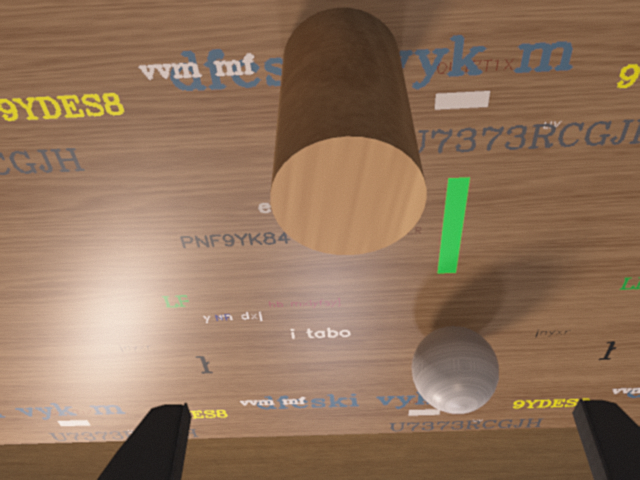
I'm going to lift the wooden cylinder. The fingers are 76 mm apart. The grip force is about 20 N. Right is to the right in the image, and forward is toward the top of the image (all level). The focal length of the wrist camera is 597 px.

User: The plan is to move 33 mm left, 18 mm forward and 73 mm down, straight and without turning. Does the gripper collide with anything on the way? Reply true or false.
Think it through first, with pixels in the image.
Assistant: Path of the gripper's tip: (381, 407) to (242, 121)
Height above the table: 151 mm to 77 mm
Nothing is in the way.
Answer: false
